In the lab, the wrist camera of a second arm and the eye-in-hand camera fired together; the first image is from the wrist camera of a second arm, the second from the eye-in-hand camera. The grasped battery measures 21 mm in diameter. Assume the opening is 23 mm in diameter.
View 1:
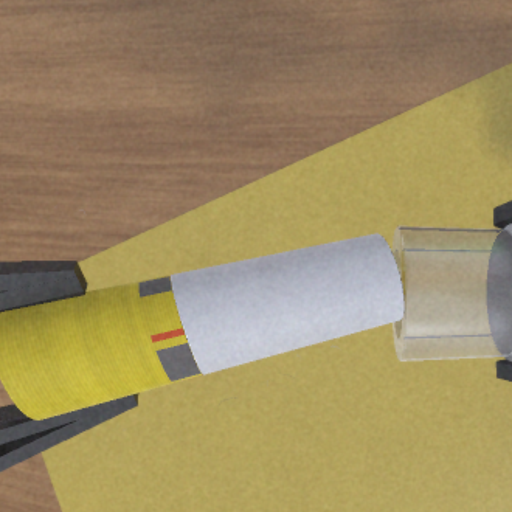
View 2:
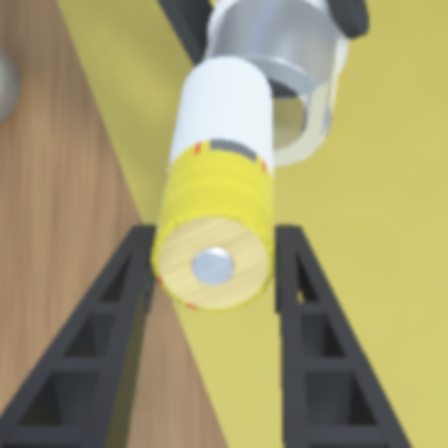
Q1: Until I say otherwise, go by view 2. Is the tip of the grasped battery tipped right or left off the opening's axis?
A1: Left
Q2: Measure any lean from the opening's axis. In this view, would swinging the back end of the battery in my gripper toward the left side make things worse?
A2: No
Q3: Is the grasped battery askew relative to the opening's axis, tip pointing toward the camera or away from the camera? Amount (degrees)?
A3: 16° away
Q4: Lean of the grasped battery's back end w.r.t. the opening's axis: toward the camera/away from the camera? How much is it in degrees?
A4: 16° toward
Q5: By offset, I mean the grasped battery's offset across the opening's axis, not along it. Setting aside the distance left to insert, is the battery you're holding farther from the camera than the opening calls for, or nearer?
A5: Nearer
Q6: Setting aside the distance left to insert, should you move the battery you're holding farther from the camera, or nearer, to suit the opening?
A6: Farther
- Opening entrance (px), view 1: (397, 294)
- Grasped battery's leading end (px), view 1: (388, 277)
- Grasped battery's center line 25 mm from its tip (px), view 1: (278, 303)
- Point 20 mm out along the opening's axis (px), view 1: (314, 294)
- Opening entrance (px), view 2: (260, 115)
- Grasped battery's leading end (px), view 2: (226, 98)
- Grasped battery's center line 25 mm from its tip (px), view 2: (222, 146)
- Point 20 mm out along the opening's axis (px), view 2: (248, 170)
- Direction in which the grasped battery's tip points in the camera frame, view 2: [0.00, -0.54, 0.84]
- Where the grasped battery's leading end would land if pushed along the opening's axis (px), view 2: (228, 91)
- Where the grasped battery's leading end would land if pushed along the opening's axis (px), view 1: (401, 277)
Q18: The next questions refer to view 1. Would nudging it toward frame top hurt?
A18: Yes
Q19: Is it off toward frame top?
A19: Yes
